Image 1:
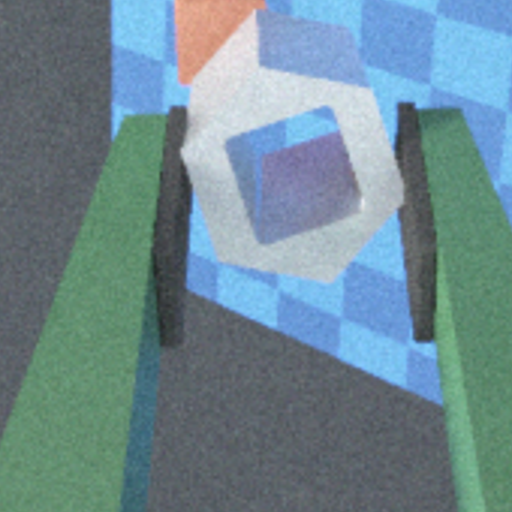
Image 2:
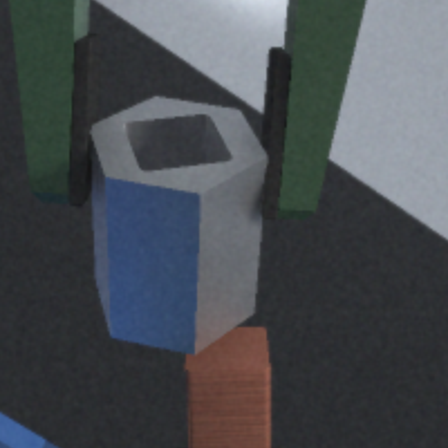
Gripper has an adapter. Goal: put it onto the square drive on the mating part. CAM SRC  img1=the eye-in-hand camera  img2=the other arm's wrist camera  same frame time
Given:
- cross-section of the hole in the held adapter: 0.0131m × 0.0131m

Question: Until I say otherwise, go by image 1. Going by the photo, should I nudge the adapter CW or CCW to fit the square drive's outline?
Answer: Nudge it 16° CW.
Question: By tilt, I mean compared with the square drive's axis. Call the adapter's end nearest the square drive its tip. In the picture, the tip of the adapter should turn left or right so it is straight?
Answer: left
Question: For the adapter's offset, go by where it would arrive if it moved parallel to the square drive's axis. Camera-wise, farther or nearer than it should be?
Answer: Farther
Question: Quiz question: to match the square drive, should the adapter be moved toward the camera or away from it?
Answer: Toward it
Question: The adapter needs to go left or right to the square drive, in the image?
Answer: Left
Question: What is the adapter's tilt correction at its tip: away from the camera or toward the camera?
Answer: The tip needs 15° toward the camera.
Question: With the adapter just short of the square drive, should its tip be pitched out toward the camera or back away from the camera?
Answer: Out toward the camera
